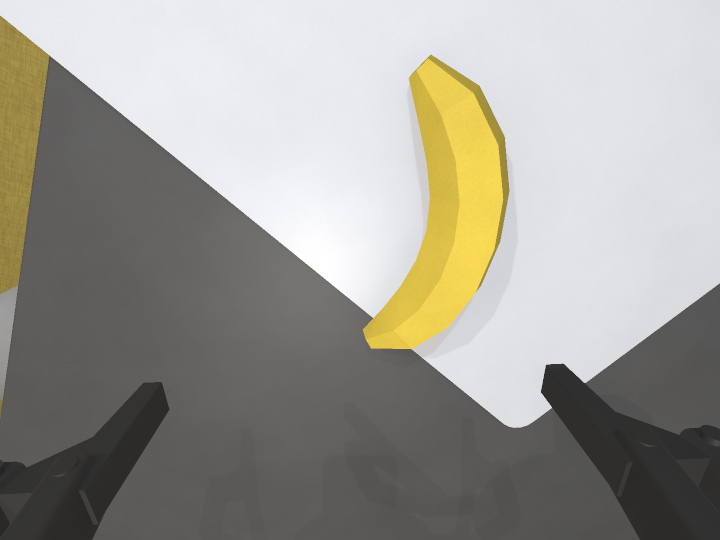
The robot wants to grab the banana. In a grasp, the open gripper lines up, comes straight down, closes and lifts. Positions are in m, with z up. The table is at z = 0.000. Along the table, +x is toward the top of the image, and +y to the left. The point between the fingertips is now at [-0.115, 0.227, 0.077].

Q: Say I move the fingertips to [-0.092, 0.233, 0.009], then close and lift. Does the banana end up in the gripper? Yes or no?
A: No

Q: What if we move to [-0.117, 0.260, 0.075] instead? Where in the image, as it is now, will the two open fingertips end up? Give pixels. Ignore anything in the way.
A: [56, 400] and [429, 382]

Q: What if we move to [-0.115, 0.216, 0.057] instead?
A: [226, 353] and [545, 339]

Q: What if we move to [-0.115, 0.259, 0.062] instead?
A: [86, 366] and [425, 351]

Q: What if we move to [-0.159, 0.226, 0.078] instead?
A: [192, 506] and [521, 489]

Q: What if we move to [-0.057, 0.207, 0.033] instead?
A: [249, 173] and [565, 162]
